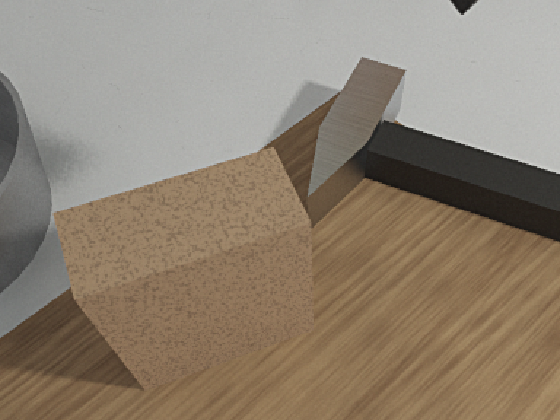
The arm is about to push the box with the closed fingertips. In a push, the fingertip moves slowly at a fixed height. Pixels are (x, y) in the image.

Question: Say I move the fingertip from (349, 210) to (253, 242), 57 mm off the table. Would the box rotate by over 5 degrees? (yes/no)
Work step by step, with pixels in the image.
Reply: In the image, it goes mostly left.
The center of mass is at (203, 280). Projected to the push's height, it's at (195, 259).
The push's line passes through the center of mass.
Pushing left, through the center of mass, slides it with almost no turn.
Answer: no
